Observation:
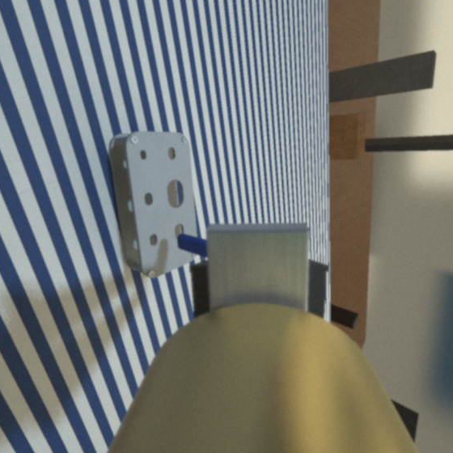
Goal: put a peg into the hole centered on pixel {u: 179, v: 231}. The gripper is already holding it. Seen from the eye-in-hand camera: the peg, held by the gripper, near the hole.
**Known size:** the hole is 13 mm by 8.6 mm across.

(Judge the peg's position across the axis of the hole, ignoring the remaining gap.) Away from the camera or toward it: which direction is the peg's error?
Toward the camera.

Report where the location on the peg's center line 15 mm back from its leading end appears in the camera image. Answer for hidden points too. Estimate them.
(194, 245)

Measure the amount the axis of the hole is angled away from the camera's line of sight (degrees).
39.1

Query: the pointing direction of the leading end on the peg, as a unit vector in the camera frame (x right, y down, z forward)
[-0.75, -0.09, 0.65]

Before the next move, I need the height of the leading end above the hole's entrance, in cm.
2.01

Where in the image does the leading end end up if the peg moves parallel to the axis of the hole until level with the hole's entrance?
(164, 235)

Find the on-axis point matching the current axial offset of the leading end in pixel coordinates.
(196, 236)
